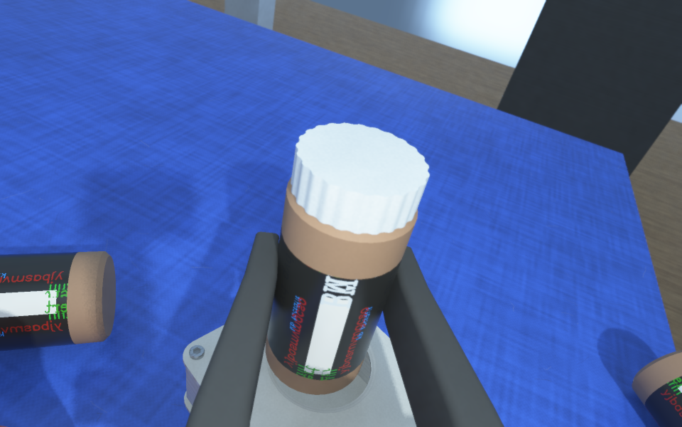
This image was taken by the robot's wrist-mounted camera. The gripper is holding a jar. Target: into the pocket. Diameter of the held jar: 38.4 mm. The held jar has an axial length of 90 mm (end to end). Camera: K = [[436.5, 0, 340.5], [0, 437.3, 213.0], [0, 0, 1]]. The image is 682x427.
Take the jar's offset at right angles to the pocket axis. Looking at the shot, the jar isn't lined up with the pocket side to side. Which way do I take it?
Right

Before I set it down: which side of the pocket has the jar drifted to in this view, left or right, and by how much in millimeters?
Left, 3.9 millimeters

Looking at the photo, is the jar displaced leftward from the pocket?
Yes

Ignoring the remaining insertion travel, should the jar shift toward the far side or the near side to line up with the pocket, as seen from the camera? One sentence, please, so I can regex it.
It should shift toward the near side.

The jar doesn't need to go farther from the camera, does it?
No, it doesn't.
